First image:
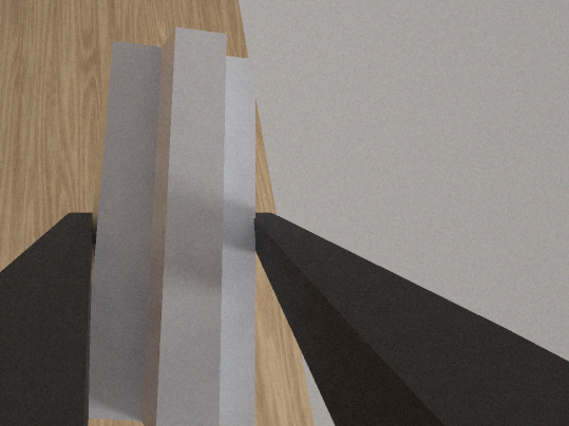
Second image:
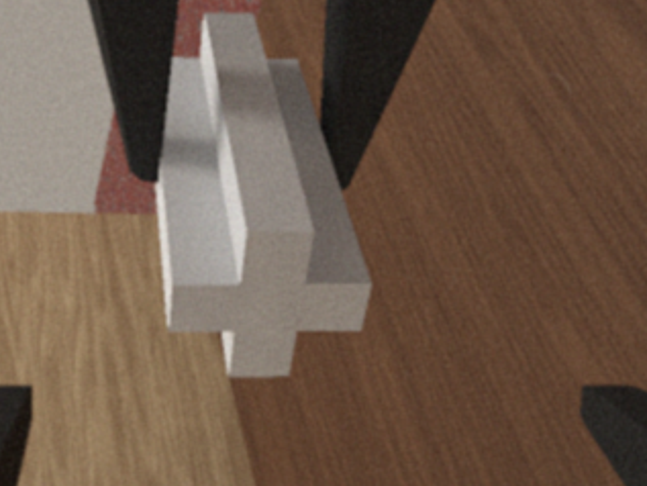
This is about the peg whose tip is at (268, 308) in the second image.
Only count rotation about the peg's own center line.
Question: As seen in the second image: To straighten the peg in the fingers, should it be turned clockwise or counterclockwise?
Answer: clockwise
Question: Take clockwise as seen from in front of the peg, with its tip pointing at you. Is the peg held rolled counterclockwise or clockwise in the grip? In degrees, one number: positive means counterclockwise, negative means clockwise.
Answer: 7
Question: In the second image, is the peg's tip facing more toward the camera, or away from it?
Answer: toward
